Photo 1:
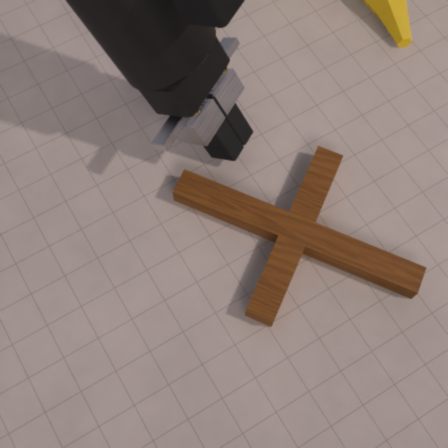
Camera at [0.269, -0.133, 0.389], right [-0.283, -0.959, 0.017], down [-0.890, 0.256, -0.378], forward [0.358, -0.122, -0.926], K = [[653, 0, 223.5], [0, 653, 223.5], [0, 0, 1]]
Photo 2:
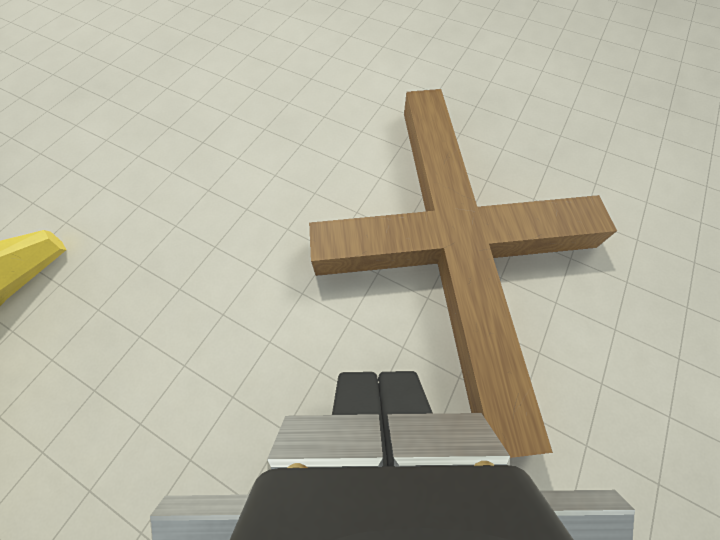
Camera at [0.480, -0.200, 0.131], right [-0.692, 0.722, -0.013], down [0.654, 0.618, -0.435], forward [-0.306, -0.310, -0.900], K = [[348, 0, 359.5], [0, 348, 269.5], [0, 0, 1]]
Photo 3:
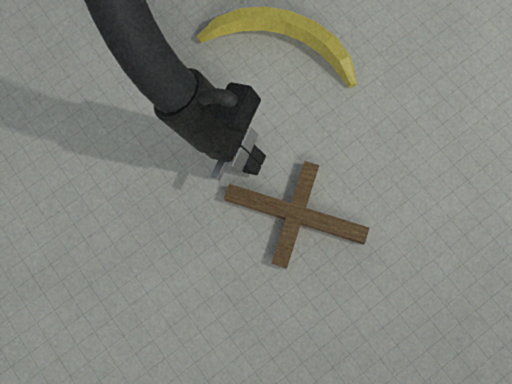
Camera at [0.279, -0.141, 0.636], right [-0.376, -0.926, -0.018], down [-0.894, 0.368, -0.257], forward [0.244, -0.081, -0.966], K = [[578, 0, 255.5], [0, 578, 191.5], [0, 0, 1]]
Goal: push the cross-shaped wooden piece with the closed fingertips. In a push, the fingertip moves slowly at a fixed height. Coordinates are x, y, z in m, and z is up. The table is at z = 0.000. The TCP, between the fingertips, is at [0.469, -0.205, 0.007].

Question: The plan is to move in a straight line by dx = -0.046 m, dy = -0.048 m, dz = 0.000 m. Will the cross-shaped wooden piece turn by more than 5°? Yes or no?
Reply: Yes

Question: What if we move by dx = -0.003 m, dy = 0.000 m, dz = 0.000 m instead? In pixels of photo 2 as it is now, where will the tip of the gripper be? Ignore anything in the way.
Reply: [384, 394]

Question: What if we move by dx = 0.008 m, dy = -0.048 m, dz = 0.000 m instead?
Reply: [268, 324]

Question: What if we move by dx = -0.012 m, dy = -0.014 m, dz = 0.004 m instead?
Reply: [372, 344]
